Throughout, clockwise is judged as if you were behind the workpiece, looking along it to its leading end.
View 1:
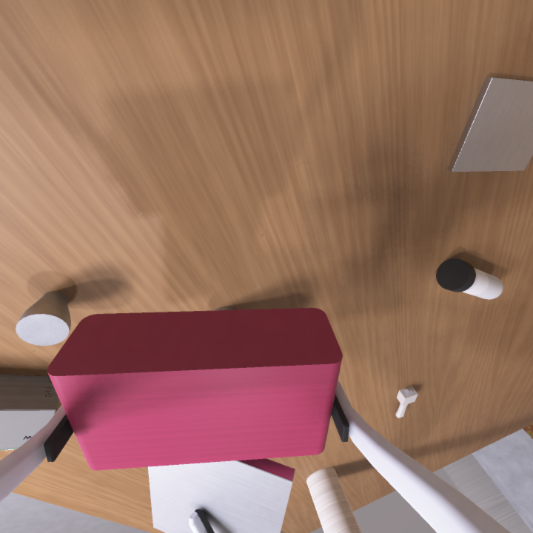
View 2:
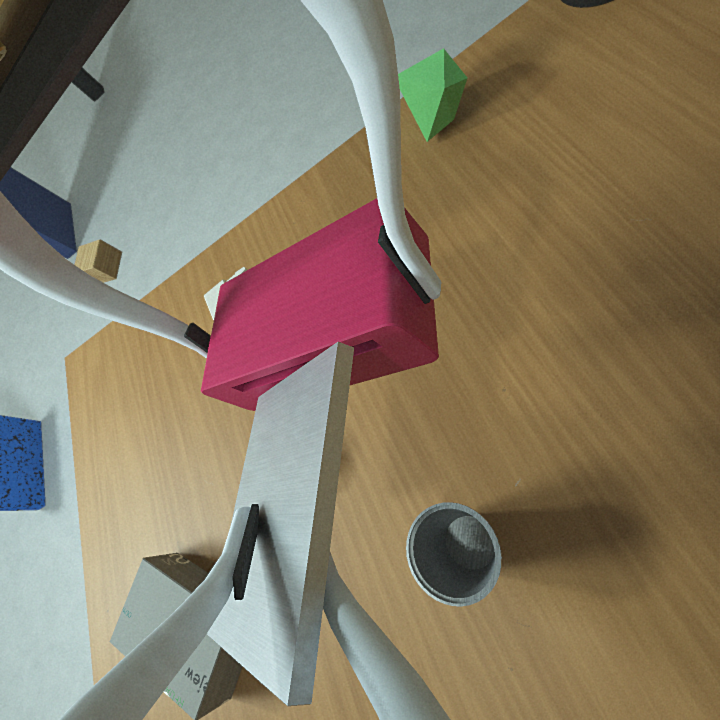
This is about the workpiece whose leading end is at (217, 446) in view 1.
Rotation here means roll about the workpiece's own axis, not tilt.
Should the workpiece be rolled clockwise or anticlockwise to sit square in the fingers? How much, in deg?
anticlockwise, 28°

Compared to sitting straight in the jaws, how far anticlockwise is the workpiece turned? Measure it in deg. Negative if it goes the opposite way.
-28
